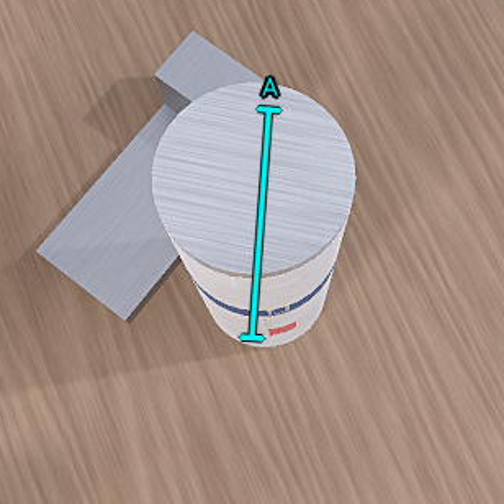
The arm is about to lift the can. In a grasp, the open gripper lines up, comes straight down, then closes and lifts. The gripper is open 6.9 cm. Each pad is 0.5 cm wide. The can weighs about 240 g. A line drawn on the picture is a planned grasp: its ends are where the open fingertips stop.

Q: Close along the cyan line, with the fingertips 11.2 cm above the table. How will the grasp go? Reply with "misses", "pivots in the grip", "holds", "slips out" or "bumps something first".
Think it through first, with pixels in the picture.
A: Open fingertips: (251, 337) and (268, 109)
Way in: clear.
The fingers overlap it by 2.2 cm from their tips.
Width at the pads: 5.3 cm
Once gripped, the pads press on it head-on.
Weight: about 240 g
Center of mass: (261, 246), 0.3 cm horizontally from the middle of where it's gripped
The pads can hold that.
Answer: holds
